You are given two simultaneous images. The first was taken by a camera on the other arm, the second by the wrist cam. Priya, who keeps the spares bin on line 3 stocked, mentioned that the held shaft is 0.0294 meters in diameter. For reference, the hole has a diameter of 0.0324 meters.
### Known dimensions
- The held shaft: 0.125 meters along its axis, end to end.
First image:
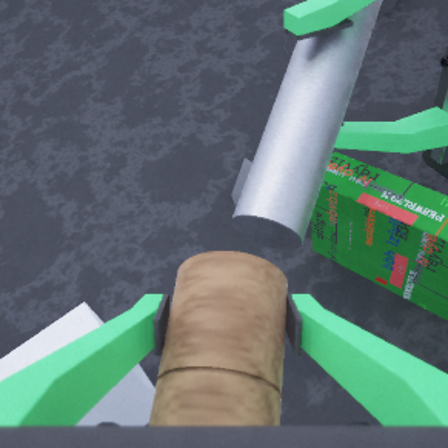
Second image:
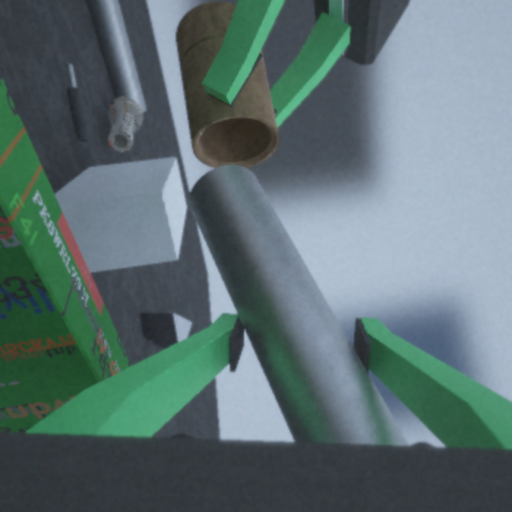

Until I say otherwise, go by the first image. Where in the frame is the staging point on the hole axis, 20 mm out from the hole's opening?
(237, 236)
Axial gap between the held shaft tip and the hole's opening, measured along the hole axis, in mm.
28.2 mm
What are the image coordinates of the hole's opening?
(232, 282)
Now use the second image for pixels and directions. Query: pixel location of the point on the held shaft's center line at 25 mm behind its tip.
(246, 238)
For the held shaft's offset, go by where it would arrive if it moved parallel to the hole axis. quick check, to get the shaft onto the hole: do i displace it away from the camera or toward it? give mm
away from the camera, 9.4 mm
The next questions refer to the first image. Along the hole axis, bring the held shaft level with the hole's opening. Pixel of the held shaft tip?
(261, 295)
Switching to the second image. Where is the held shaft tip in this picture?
(224, 194)
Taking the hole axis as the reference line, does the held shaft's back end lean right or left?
Right
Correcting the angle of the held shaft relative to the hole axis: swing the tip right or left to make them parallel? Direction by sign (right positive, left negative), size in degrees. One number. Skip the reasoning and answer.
13
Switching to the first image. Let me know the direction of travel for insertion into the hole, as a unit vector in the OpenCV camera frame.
[-0.11, 0.87, -0.49]
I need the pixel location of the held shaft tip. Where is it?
(266, 233)
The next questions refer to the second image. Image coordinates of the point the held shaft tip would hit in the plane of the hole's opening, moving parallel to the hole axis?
(214, 134)
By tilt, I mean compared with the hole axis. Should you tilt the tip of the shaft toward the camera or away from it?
toward
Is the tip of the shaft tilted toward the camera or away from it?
away
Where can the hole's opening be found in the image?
(236, 145)
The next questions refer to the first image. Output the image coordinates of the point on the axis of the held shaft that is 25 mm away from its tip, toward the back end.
(285, 177)
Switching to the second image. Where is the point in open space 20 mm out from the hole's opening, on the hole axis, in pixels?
(243, 185)
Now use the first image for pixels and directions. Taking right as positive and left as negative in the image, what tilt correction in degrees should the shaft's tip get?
13°
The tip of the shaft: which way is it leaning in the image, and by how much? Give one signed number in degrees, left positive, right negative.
13°
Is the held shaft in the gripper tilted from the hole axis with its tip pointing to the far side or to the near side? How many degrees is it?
17° to the far side
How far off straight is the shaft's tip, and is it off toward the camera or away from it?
17°, away from the camera
